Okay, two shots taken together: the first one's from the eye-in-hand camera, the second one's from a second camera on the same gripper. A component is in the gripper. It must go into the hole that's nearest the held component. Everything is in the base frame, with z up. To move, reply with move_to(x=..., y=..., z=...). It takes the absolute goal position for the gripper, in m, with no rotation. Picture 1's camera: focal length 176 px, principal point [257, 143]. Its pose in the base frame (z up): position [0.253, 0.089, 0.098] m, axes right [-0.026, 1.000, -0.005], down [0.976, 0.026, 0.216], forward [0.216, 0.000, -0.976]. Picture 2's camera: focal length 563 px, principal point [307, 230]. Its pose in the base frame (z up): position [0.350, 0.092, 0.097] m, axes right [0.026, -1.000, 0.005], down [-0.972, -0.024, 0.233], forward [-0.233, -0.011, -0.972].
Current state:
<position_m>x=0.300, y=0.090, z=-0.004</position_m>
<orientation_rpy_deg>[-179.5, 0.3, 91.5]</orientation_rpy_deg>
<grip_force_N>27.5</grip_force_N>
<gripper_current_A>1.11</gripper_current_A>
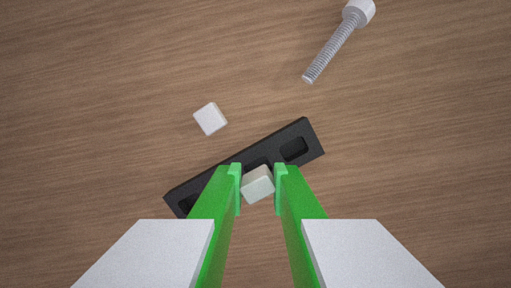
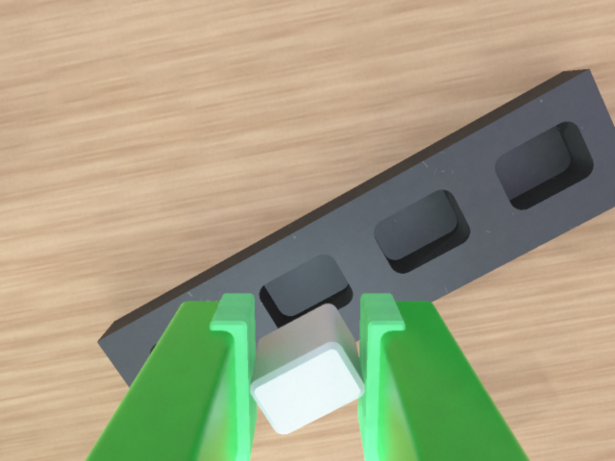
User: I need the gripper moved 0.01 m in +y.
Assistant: move_to(x=0.300, y=0.100, z=-0.004)
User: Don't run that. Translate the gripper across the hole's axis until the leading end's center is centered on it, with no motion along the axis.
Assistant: move_to(x=0.303, y=0.090, z=-0.004)
